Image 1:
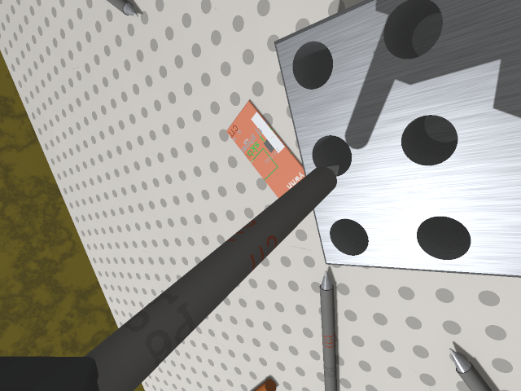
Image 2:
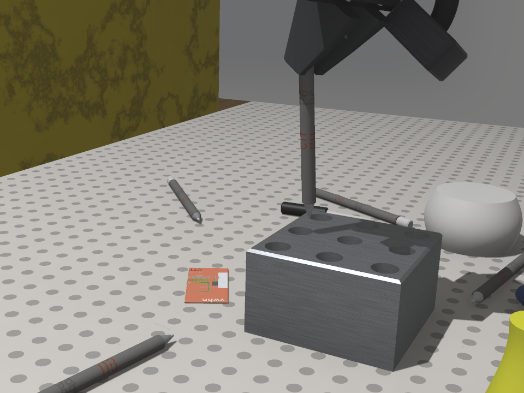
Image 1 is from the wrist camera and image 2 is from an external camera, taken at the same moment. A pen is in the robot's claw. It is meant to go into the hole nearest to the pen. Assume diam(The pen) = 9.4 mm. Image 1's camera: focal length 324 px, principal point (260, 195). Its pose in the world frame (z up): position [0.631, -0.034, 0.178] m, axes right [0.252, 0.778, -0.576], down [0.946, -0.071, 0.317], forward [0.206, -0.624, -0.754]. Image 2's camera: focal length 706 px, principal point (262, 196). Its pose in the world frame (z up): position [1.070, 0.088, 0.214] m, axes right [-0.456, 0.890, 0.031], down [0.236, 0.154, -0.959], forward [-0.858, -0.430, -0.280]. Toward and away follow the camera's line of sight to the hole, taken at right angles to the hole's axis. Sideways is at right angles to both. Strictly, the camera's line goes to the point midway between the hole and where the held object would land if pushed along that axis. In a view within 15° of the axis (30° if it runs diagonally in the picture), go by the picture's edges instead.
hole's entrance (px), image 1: (331, 156)
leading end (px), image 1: (338, 166)
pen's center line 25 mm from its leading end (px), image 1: (306, 195)
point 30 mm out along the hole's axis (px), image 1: (294, 176)
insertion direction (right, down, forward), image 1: [0.58, -0.32, 0.75]
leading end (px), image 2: (309, 218)
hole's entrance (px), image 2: (300, 230)
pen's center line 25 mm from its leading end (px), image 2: (308, 183)
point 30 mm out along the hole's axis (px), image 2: (302, 188)
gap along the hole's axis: 10.7 mm
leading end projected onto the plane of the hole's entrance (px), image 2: (308, 233)
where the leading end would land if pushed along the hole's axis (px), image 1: (348, 159)
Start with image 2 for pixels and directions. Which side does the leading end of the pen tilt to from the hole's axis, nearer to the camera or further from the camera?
further
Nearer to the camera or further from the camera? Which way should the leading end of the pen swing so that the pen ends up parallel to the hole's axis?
nearer
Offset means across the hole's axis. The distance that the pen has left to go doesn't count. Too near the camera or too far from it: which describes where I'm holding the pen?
Too near the camera.
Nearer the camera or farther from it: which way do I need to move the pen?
Farther from it.
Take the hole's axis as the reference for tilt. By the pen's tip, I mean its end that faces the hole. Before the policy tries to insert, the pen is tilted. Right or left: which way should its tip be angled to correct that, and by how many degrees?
Left, 4 degrees
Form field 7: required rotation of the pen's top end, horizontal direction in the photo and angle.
Right, 4°
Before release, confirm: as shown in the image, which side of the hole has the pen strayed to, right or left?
Right
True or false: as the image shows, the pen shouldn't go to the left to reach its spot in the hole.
False
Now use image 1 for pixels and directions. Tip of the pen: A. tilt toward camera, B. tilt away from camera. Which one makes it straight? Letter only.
B
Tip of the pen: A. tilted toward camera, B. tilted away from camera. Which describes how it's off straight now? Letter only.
A
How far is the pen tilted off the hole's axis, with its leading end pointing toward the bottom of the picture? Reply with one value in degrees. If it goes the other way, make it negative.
-5
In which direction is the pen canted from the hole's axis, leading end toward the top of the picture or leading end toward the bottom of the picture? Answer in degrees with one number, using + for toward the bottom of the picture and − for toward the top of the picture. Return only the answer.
-5
